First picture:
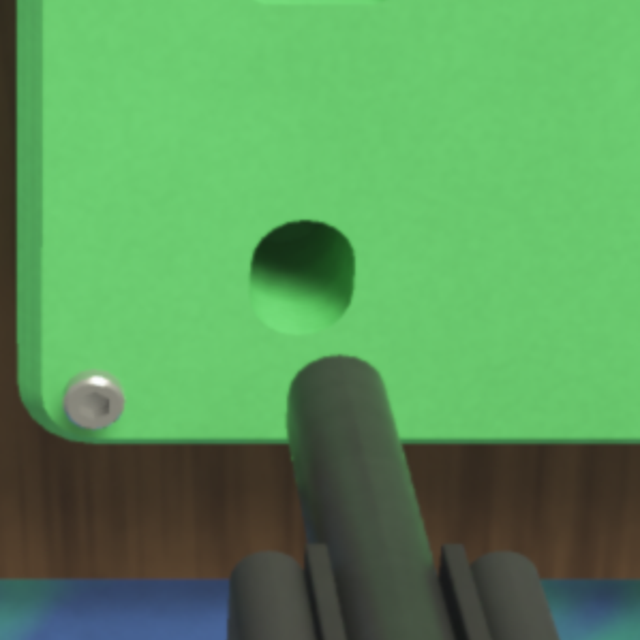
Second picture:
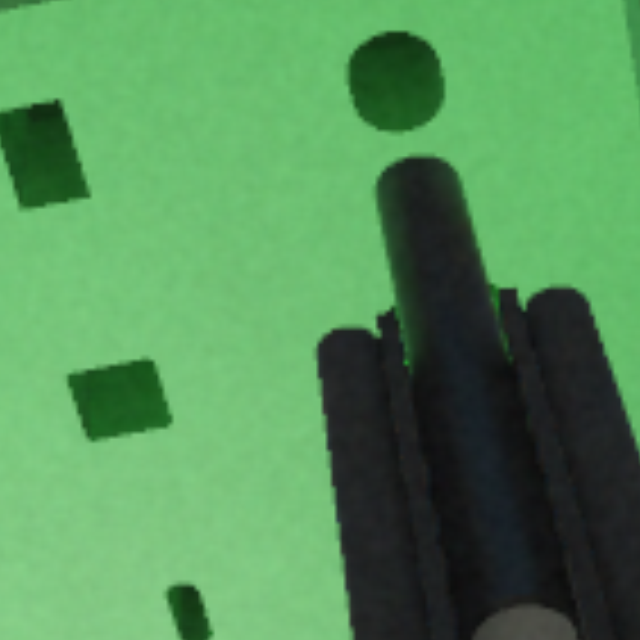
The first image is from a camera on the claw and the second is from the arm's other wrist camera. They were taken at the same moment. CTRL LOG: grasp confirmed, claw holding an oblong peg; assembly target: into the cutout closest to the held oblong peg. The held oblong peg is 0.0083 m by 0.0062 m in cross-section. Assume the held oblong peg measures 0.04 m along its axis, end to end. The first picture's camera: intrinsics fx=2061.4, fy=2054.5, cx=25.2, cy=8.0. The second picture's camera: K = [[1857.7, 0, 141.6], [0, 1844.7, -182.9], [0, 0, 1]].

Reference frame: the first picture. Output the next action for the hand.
It's lined up and straight, so slide it straight in.

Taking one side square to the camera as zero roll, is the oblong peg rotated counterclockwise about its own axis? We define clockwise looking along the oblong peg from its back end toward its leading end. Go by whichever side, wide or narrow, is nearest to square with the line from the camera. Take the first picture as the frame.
No

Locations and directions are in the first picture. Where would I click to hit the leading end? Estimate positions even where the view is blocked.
(334, 406)

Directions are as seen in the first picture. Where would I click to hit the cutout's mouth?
(302, 278)

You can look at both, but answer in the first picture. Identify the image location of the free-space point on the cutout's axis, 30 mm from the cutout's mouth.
(365, 555)

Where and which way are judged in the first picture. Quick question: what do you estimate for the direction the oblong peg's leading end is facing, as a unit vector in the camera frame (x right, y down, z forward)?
[0.00, -0.41, 0.91]

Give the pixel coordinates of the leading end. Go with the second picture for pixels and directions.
(420, 199)

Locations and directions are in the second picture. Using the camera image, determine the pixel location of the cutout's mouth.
(396, 82)

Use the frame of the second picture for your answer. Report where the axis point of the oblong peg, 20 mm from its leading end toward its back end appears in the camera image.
(466, 395)

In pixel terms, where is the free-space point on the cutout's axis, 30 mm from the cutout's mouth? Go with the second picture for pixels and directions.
(455, 336)

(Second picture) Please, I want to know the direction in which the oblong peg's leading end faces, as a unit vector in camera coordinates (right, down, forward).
[0.00, -0.42, 0.91]

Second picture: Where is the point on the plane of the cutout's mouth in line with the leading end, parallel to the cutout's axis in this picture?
(393, 82)

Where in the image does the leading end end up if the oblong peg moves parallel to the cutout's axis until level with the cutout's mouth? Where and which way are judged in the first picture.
(305, 278)
